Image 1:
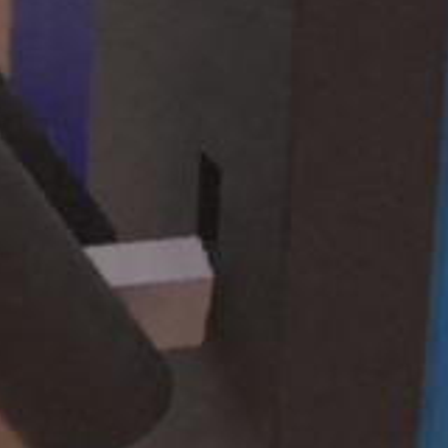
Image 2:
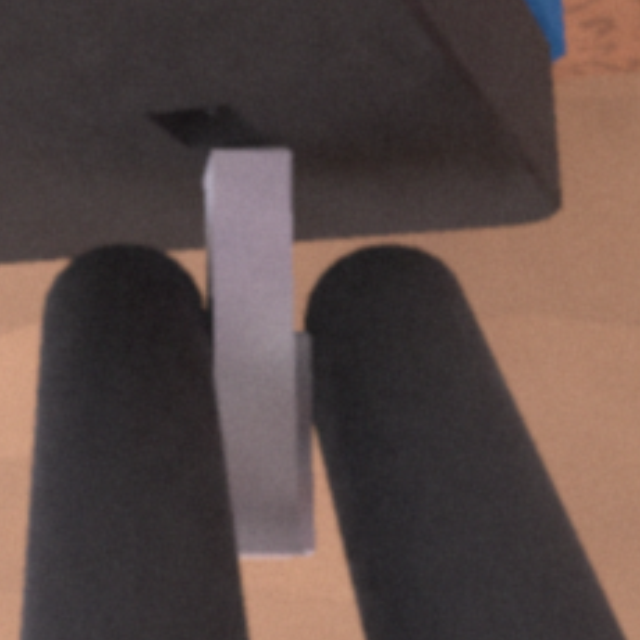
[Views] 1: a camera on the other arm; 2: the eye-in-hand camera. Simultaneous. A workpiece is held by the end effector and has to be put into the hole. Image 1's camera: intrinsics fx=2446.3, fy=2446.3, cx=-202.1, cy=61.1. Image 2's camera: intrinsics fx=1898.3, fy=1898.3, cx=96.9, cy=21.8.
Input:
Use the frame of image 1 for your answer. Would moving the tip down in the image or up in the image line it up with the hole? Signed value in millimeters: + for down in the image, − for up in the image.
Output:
-8

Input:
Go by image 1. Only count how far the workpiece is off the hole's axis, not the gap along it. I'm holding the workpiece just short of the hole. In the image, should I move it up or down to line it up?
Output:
up

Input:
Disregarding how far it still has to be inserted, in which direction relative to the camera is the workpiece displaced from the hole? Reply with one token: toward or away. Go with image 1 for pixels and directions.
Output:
away

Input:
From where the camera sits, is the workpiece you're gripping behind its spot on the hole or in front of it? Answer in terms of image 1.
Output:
Behind

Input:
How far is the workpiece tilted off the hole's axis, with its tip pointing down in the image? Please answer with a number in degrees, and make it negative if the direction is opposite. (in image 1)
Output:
-1.5

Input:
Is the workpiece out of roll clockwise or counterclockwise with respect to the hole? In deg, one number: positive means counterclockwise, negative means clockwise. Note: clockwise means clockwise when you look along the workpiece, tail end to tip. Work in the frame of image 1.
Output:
-21.7

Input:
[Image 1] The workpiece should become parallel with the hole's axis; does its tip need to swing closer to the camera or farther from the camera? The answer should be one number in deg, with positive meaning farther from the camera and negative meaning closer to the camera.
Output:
1.5

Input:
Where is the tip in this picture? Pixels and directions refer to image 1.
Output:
[202, 290]

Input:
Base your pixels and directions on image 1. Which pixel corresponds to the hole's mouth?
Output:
[208, 206]

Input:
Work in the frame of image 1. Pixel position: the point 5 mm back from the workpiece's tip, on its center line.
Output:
[151, 295]

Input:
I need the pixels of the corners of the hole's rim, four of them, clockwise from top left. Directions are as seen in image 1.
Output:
[200, 148], [221, 169], [216, 264], [195, 241]

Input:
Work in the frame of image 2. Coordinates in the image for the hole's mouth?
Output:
[206, 127]

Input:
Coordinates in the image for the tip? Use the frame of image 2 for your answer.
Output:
[246, 160]

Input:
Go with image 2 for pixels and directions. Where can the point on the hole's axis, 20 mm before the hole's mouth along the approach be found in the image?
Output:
[210, 421]

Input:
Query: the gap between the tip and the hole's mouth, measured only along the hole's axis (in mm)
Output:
0

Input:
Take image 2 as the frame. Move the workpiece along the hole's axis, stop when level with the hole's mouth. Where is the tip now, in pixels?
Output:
[246, 156]

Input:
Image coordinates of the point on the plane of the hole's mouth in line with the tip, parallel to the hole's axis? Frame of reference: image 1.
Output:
[205, 290]
